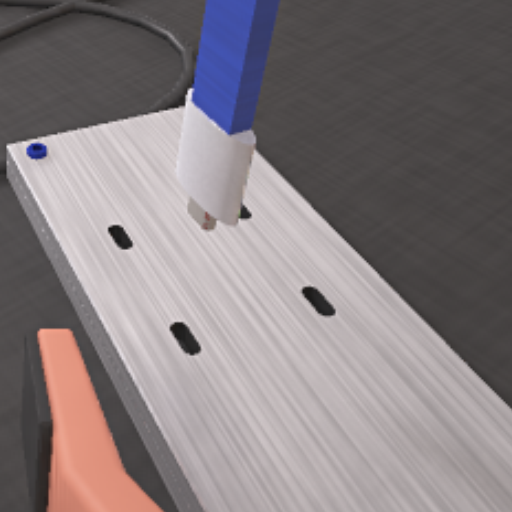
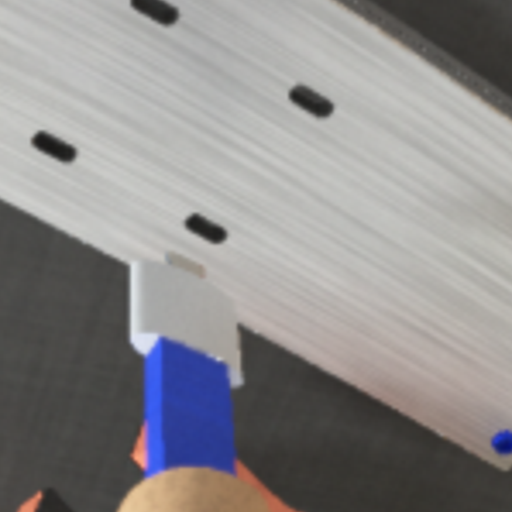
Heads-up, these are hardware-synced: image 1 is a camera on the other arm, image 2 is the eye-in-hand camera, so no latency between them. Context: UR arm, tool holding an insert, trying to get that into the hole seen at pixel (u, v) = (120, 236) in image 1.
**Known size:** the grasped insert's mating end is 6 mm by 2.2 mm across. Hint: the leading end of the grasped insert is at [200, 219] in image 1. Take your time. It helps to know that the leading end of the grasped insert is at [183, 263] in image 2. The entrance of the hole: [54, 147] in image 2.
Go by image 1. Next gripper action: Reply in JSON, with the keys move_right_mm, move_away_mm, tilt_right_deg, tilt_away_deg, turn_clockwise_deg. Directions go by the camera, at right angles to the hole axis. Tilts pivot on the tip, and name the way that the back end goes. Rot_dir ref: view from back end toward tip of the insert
{"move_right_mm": -13.1, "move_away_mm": 13.2, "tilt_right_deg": 0, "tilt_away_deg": 0, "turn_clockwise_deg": 4}
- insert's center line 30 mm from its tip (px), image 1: [231, 57]
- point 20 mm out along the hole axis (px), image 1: [128, 156]
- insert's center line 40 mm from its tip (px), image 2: [191, 471]
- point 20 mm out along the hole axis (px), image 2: [47, 224]
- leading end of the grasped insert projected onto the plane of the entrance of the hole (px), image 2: [179, 186]
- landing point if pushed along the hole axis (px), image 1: [185, 300]

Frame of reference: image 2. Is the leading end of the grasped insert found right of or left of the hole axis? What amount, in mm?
right, 17.6 mm

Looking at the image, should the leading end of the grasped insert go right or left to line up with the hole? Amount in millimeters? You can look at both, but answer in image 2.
left, 17.6 mm
